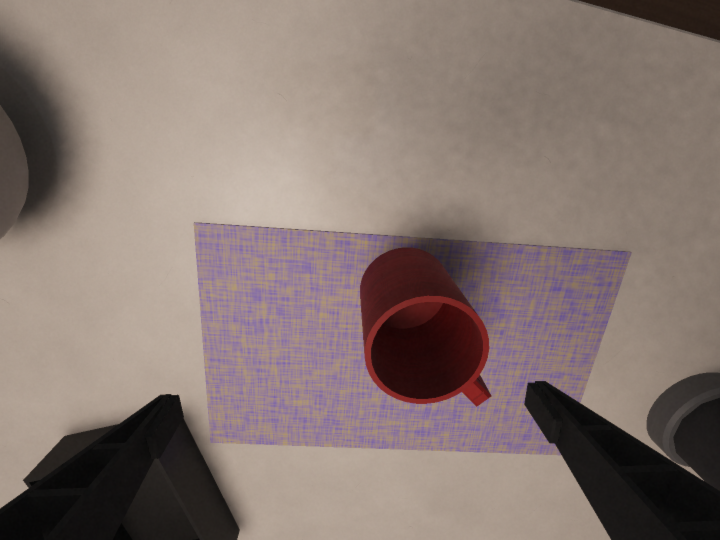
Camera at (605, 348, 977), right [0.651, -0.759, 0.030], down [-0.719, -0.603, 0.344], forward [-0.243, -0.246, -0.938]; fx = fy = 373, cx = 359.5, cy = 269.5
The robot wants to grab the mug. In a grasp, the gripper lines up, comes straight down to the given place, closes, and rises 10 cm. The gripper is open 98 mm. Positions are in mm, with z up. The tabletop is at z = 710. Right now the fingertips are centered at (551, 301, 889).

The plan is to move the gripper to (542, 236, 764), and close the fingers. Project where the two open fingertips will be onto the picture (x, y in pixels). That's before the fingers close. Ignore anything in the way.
(343, 332) and (493, 327)

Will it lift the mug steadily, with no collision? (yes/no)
yes

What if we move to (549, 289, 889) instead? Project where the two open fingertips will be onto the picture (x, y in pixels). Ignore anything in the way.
(215, 430) and (547, 418)

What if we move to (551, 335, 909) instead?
(2, 387) and (464, 371)

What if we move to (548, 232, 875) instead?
(358, 481) and (622, 470)
